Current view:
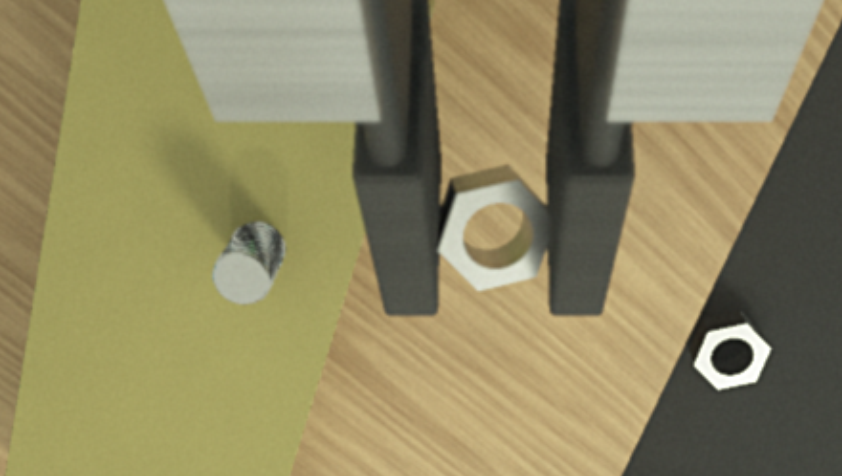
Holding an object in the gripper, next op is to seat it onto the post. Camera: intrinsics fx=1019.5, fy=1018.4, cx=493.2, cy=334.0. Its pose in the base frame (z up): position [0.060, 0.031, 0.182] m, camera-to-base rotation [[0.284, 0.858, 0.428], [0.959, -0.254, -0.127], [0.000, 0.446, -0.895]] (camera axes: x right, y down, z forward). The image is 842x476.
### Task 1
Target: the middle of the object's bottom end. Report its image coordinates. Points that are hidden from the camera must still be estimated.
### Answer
[488, 217]
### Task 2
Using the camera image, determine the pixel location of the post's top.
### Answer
[240, 279]
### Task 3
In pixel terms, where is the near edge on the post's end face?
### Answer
[247, 254]
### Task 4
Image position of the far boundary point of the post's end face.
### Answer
[234, 303]
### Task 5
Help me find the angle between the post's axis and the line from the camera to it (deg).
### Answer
27.0°
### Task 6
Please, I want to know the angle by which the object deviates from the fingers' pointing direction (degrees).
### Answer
50.5°
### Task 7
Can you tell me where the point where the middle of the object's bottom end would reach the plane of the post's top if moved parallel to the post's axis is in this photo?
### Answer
[489, 207]
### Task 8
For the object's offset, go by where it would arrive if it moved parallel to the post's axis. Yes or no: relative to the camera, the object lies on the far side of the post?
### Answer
No
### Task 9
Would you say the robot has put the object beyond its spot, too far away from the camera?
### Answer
No
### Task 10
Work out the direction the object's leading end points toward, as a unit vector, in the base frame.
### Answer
[-0.05, -0.16, -0.99]
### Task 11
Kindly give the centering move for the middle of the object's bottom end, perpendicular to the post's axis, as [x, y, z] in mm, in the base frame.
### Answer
[0.2, -34.8, 0.0]
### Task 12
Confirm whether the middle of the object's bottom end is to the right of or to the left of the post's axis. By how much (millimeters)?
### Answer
right, 28.1 mm
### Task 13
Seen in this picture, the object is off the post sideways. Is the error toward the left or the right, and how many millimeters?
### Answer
Toward the right, 28.1 mm
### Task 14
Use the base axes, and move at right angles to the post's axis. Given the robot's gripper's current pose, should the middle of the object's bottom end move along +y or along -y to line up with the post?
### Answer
-y
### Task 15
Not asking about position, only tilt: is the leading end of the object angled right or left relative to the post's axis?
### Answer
left
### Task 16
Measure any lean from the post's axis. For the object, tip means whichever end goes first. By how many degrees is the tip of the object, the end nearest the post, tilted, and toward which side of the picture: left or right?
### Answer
8.9° to the left
